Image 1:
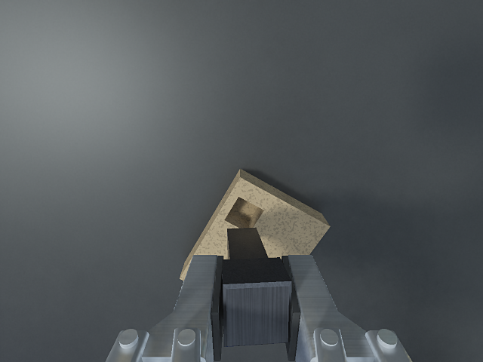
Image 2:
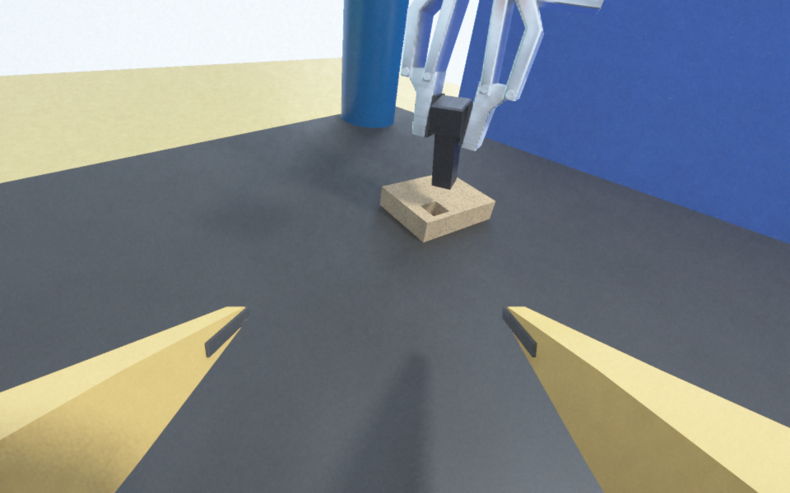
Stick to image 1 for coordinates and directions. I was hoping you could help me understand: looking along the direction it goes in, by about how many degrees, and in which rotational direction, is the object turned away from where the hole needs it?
30° counterclockwise
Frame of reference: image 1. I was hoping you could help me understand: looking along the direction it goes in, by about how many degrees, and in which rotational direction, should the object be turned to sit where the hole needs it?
30° clockwise
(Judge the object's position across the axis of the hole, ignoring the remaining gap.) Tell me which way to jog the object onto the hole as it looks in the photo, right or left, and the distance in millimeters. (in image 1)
Right, 2 millimeters
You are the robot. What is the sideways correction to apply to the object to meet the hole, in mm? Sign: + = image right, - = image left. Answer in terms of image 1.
+2 mm
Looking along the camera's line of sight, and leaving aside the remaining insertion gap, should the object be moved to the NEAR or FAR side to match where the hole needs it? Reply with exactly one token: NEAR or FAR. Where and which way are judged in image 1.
NEAR
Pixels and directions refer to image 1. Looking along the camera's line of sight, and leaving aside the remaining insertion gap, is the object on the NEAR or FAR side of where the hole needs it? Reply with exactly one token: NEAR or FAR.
FAR
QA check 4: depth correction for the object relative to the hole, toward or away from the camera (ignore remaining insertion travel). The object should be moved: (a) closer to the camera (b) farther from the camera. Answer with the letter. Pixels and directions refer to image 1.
a
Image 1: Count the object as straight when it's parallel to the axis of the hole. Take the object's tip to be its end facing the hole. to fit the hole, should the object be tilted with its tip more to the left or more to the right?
right
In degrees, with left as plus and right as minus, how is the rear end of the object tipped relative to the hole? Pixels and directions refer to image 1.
-5°
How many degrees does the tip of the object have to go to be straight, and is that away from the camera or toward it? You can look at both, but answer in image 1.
9°, toward the camera
